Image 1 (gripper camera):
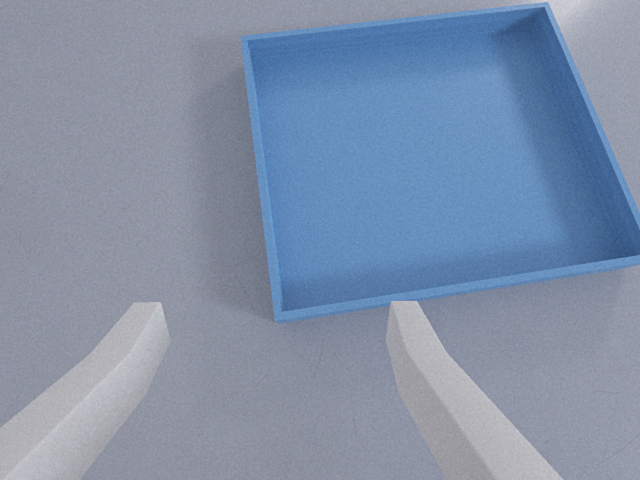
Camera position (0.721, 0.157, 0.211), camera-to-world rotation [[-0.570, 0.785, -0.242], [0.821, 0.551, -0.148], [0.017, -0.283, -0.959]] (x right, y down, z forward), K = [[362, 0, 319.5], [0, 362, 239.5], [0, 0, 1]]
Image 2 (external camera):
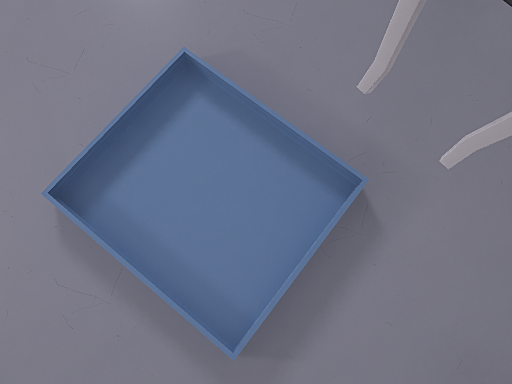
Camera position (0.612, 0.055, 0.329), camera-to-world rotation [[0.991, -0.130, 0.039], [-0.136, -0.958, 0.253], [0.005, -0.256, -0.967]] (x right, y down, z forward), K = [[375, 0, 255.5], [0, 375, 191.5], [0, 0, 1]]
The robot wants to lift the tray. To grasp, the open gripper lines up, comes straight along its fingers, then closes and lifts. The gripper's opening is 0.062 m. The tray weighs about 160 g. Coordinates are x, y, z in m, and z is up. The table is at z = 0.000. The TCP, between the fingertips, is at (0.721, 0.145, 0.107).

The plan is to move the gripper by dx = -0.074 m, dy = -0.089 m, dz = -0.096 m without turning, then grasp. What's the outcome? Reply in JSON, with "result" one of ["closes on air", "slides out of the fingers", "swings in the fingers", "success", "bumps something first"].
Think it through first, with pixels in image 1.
Open fingertips: (198, 147) and (298, 147)
Their height above the table: 0.011 m
Way in: clear.
The fingers overlap it by 0.023 m from their tips.
Width at the pads: 0.006 m
Once gripped, the pads press on it head-on.
Weight: about 160 g
Center of mass: (423, 152)
The pads can hold that.
Answer: {"result": "success"}

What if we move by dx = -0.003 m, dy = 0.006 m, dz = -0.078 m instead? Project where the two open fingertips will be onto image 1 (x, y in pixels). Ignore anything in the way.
(242, 335) and (370, 334)

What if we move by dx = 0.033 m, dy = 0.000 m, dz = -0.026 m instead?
(130, 411) and (320, 410)

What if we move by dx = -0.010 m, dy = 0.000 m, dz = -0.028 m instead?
(215, 304) and (387, 303)

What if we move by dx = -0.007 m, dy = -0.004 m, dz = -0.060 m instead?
(222, 312) and (362, 311)
